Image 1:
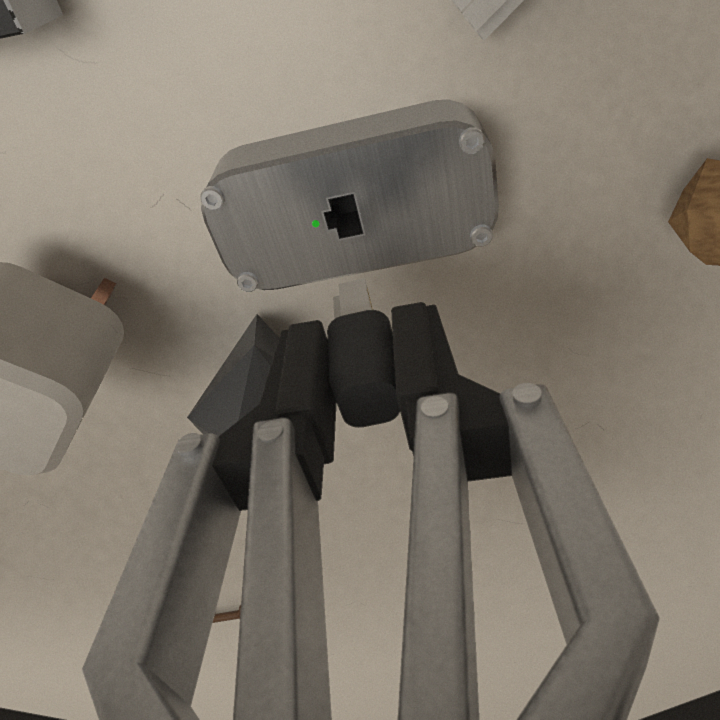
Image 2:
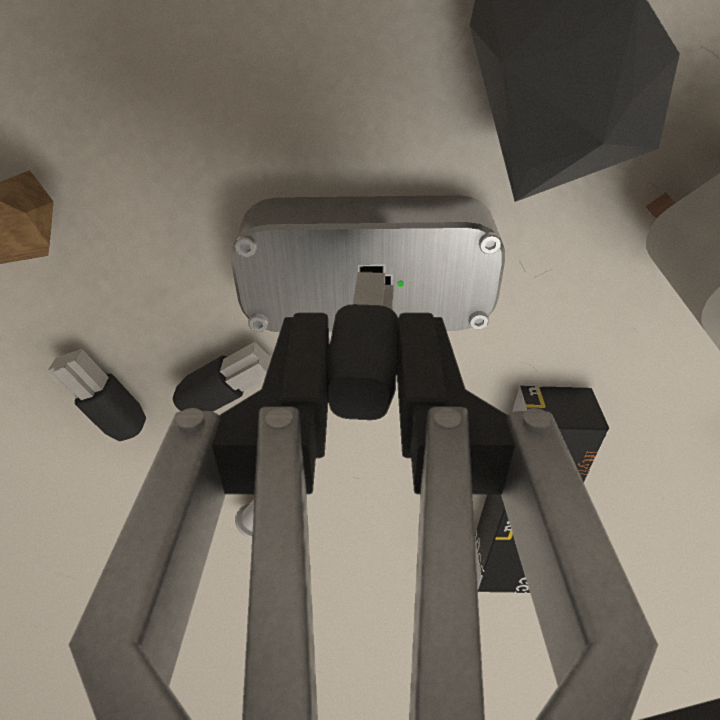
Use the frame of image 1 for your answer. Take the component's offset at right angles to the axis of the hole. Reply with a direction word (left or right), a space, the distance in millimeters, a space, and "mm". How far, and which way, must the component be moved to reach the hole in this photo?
left 3.4 mm

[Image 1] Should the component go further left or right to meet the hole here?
left

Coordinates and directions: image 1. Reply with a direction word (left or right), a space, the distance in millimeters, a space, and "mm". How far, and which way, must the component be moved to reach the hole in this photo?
left 3.4 mm

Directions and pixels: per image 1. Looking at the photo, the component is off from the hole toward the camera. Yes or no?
No

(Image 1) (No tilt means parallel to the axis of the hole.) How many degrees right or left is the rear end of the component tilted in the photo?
4° right.

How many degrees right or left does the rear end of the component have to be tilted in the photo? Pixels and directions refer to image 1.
4° left.
